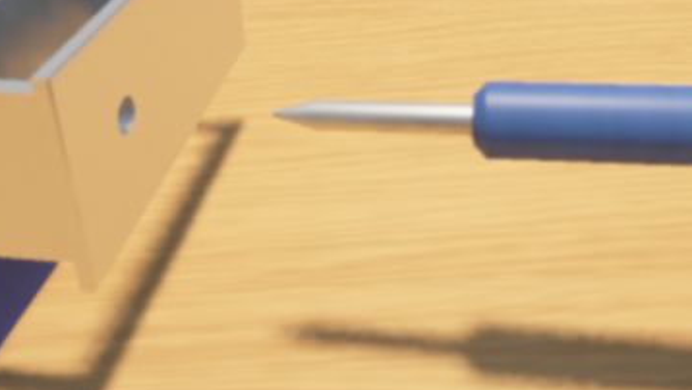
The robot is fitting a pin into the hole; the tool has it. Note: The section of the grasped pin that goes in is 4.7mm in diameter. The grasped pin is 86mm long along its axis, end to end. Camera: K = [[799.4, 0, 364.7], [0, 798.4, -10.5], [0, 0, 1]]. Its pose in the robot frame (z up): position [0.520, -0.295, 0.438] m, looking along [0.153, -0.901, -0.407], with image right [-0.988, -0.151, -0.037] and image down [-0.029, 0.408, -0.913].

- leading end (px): (271, 113)
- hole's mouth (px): (126, 115)
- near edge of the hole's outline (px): (117, 115)
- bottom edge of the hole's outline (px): (124, 135)
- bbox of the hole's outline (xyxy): [117, 95, 135, 135]
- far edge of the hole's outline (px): (134, 115)
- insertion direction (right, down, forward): [-0.99, -0.03, 0.15]
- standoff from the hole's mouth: 23 mm
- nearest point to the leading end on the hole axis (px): (270, 123)
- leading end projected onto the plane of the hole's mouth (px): (128, 106)
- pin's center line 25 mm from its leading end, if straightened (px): (436, 122)

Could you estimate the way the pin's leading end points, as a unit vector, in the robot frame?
[1.00, 0.00, -0.03]

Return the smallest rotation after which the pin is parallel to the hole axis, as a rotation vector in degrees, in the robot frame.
[0, -2, 0]

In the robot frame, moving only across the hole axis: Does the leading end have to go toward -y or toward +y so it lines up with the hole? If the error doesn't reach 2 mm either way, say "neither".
neither

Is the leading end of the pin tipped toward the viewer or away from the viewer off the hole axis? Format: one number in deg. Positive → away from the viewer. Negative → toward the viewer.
1

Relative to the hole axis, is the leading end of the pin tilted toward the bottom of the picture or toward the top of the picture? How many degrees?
1 deg down
